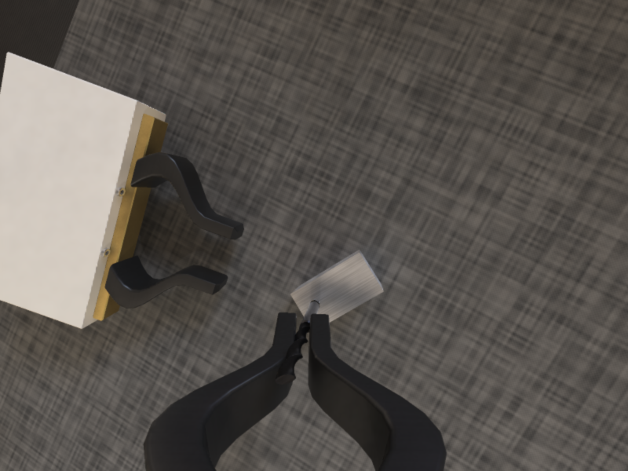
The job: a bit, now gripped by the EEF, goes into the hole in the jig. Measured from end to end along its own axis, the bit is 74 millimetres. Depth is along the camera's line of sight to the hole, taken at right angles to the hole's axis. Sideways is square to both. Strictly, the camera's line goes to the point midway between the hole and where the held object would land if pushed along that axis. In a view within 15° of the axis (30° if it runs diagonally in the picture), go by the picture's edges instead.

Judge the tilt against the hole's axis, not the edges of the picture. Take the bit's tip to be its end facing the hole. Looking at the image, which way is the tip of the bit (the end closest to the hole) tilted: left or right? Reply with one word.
left
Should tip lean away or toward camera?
toward
